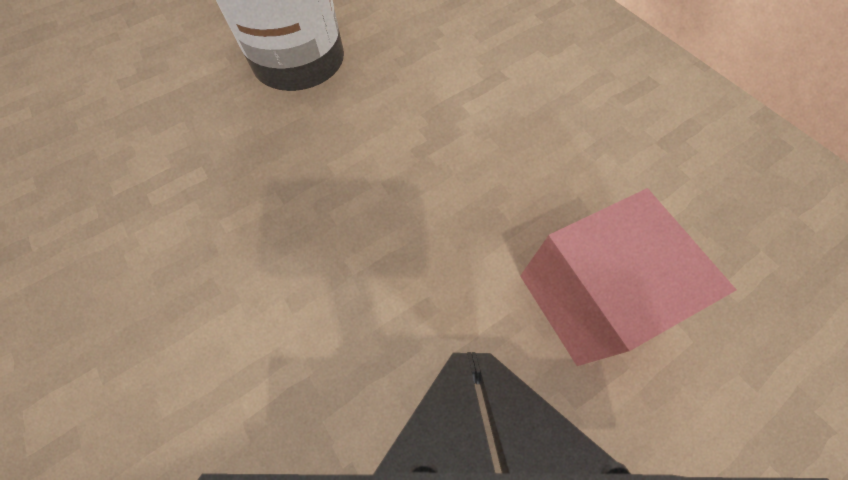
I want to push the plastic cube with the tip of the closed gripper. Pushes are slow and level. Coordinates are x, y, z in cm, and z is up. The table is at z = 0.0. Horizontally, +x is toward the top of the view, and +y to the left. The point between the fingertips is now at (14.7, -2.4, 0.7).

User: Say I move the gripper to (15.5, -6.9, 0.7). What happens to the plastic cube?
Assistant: It slides, and turns counterclockwise by about 25° (seen from above).
